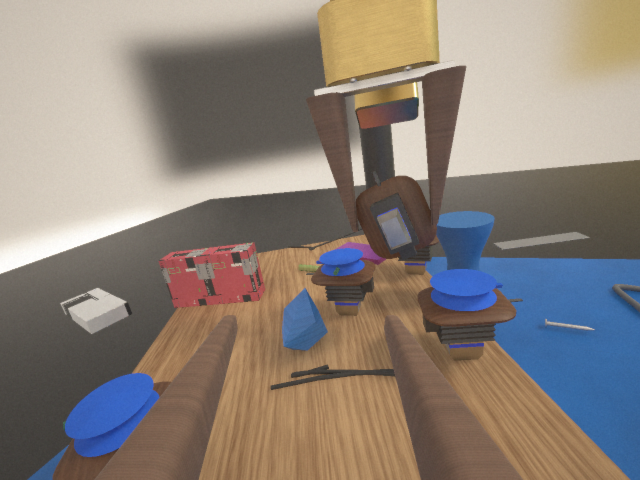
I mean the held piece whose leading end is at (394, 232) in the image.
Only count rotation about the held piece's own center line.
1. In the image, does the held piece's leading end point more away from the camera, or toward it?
Toward
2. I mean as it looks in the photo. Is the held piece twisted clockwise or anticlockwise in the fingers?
Anticlockwise
